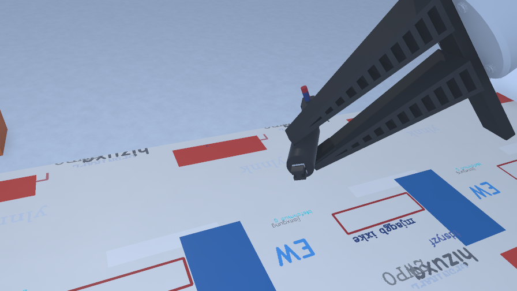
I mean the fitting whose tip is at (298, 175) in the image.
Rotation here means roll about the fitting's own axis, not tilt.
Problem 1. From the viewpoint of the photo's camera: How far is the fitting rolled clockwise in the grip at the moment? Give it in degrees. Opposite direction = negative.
+18

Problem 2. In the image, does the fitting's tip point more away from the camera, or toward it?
toward

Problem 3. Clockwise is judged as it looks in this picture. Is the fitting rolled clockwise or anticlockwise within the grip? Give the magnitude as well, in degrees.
18 degrees clockwise
